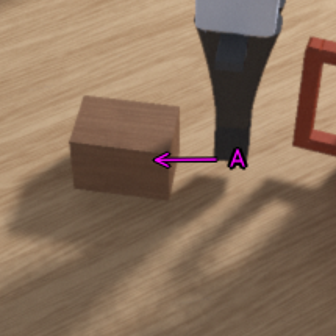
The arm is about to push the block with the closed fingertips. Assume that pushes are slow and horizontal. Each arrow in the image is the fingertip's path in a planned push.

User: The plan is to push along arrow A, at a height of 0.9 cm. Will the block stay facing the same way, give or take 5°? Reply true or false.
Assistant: true
